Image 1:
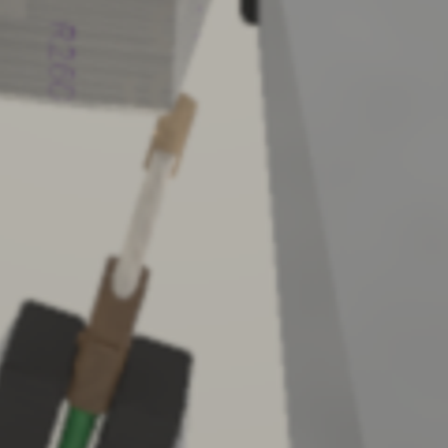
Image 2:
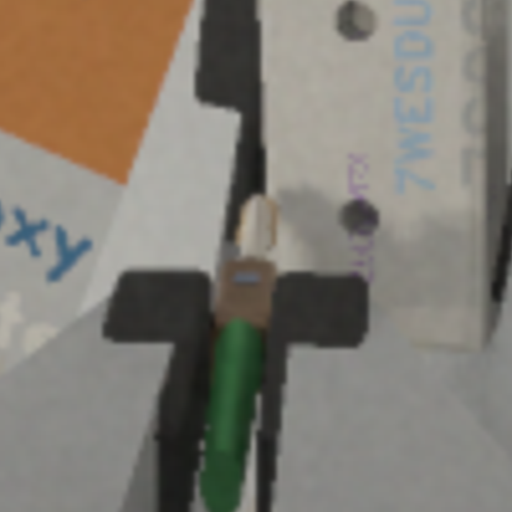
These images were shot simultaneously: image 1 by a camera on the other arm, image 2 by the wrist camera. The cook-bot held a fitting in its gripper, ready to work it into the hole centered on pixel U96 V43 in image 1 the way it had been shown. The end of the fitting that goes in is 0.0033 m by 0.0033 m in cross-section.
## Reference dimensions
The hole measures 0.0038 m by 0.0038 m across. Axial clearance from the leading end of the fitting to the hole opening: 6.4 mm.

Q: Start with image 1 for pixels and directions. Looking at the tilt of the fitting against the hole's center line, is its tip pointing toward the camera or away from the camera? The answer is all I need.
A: Toward
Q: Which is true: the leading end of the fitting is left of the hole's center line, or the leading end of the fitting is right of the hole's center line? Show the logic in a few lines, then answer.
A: Tip at x=181, y=101, hole at x=96, y=43
Gap along the axis ≈ 6.4 mm
Pushed straight in, it lands at x=182, y=41
Its miss has a component of 86.0 px right
Scale that way ≈ 10.39 px/mm
Offset = 86.0 / 10.39 = 8.3 mm
Answer: Right
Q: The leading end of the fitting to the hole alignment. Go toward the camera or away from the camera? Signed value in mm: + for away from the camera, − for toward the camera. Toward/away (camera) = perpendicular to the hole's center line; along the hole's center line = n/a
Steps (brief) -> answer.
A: Image 1: tip at x=181, y=101, hole at x=96, y=43
Image 2: tip at x=260, y=212, hole at x=360, y=218
Let g be the gap along the axis, d the offset away from image 1's camera, and s the offset to the right in image 1
s ≈ 8.3 mm
In image 1 it looks 5.5 mm out along the axis: 0.89 g - 0.45 d + 0.02 s = 5.5
In image 2 it looks 5.4 mm out along the axis: 0.39 g - 0.82 d + 0.41 s = 5.4
Solving: g = 6.3 mm, d = 0.5 mm
Answer: -0.5
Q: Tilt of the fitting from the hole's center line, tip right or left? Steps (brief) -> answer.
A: Tip at x=181, y=101
30 mm back along its center line: x=104, y=344
If it were straight, that would be at x=174, y=360
The difference has a component of 69.8 px left
At about 9.61 px/mm, that's 69.8 / 9.61 = 7.3 mm
Its rear end leans asin(7.3 / 30) = 14° that way, so its tip points right
Answer: Right
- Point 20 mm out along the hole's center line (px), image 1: x=95, y=225
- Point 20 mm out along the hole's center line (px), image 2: x=304, y=288
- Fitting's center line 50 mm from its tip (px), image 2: x=228, y=434
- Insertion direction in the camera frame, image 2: [0.29, -0.33, 0.90]
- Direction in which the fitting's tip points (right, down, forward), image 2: [0.04, -0.33, 0.94]
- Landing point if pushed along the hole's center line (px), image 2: x=279, y=192
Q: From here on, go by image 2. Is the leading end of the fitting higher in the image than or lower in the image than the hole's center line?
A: Higher
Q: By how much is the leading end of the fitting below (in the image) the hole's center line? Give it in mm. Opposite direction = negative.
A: -1.9
